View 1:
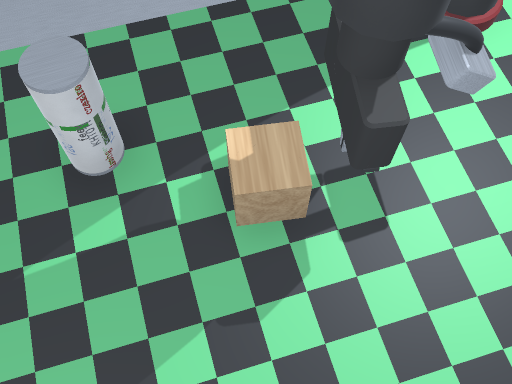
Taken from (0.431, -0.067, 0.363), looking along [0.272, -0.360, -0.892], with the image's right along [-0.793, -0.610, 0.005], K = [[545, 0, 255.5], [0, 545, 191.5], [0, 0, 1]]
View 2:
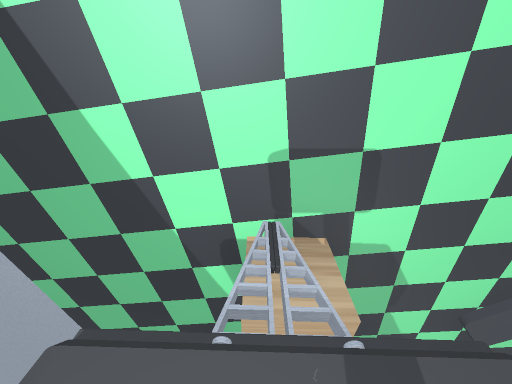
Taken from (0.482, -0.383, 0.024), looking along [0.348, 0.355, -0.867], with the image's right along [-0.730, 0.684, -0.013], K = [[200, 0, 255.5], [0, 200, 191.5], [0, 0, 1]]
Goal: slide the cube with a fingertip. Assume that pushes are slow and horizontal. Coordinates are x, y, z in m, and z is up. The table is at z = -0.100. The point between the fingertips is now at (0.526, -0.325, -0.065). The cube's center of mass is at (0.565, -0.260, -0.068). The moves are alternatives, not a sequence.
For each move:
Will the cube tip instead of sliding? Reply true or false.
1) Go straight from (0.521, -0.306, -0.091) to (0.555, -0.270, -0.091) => false
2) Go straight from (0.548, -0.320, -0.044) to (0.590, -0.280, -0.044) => false
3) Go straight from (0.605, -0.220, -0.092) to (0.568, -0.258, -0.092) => false
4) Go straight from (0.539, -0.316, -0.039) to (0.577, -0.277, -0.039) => false
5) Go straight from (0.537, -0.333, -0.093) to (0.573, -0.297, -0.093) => false
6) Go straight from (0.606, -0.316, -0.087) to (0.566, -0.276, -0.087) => false
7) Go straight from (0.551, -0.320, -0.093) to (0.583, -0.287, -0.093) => false
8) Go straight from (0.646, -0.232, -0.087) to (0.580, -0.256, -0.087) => false
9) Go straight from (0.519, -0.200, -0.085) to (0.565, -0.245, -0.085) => false
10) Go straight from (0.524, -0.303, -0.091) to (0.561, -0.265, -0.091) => false
